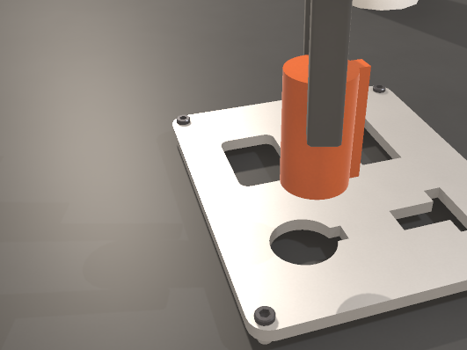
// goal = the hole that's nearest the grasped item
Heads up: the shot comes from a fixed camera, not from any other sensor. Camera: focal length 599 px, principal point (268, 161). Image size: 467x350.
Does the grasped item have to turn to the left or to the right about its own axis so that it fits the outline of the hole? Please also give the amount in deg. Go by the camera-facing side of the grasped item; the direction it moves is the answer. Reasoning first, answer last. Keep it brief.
Across its lower end, its midline runs from (276, 187) to (349, 172)
Matched to the hole, that would run from (276, 186) to (350, 173)
So it's rolled about 2° to the right
So: Left, 2°

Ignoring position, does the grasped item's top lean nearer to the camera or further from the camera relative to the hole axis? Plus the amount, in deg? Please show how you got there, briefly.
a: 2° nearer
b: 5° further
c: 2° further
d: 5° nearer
If it were straight, the grasped item would be seen about 55° from end-on
It's seen about 57° from end-on
Its top leans 57 - 55 = 2° further from the camera, so its lower end points nearer to the camera
So: c
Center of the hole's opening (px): (303, 241)
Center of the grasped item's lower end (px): (314, 179)
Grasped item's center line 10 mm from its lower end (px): (315, 153)
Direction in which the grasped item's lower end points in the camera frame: [-0.01, 0.85, 0.53]
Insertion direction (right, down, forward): [0.00, 0.83, 0.56]
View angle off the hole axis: 49°
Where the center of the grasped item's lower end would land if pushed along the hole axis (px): (311, 240)
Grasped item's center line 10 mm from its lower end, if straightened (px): (315, 154)
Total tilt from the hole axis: 2°
